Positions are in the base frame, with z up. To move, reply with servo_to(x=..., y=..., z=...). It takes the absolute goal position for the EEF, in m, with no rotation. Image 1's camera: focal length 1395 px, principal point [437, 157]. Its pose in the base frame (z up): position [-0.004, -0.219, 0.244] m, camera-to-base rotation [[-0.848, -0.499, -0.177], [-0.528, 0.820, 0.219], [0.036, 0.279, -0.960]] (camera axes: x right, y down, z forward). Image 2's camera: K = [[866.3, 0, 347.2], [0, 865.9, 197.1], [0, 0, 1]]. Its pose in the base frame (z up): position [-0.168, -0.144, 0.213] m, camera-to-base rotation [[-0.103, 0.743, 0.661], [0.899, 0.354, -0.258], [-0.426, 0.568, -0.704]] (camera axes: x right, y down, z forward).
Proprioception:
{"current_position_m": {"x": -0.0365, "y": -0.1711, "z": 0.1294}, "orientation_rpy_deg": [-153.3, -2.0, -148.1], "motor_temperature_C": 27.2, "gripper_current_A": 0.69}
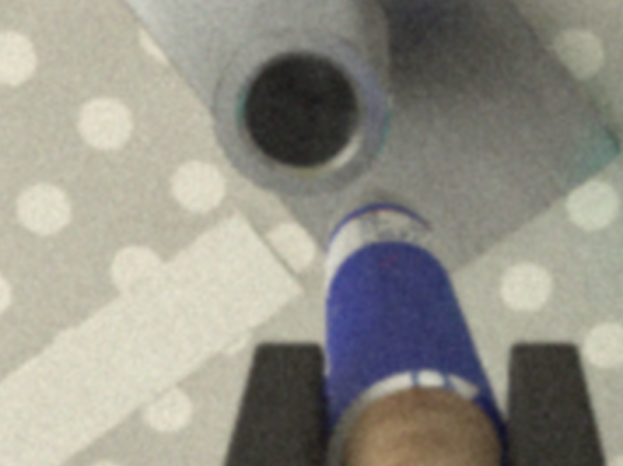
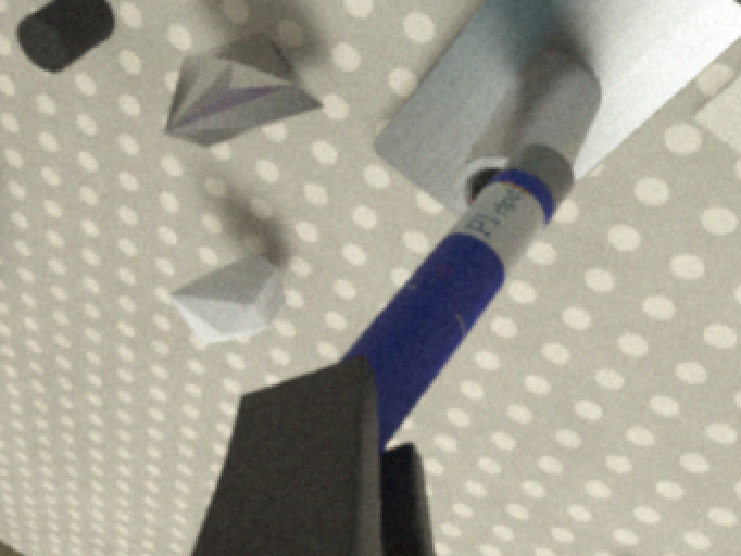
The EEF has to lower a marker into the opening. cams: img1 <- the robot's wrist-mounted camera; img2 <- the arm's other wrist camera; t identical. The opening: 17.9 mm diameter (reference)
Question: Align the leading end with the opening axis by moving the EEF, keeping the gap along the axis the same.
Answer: servo_to(x=-0.0170, y=-0.1801, z=0.1294)
